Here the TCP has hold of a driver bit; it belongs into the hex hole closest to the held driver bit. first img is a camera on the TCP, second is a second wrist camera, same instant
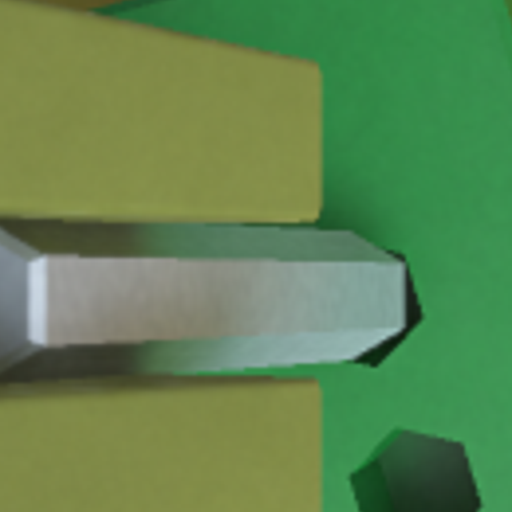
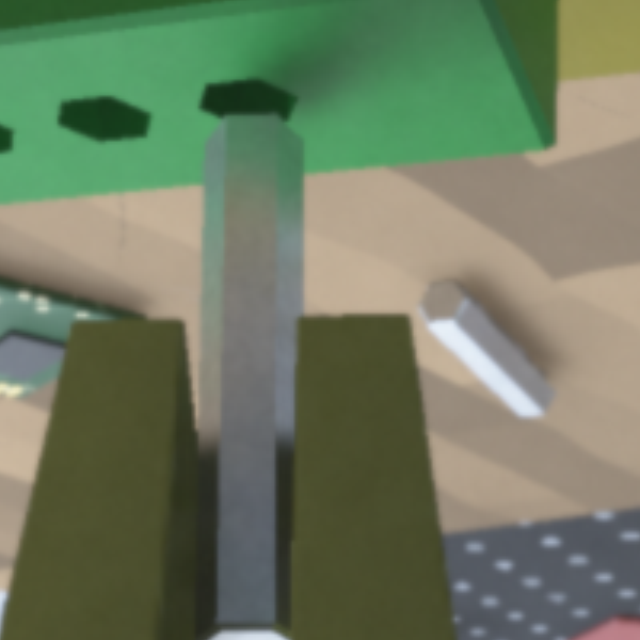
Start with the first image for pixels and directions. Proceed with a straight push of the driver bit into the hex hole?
Not yet. Tilt the driver bit's tail end 10° to the right and 3° toward the bottom of the picture, pivoting on its tip. Roll it 16° anticlockwise, as seen from its tail end. Then guide it straight in.
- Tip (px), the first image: [353, 295]
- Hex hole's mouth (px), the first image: [356, 302]
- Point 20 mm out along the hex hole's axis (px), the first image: [251, 335]
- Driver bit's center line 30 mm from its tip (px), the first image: [17, 300]
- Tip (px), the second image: [254, 137]
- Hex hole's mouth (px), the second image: [248, 103]
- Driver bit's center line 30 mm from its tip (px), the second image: [249, 590]
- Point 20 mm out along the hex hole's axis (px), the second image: [229, 415]
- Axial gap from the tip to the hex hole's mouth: 2.1 mm
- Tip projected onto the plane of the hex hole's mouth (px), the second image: [256, 105]
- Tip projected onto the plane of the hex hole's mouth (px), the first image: [362, 292]
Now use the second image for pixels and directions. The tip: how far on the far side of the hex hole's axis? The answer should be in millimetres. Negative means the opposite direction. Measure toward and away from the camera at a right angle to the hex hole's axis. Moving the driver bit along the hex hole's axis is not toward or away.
0.2
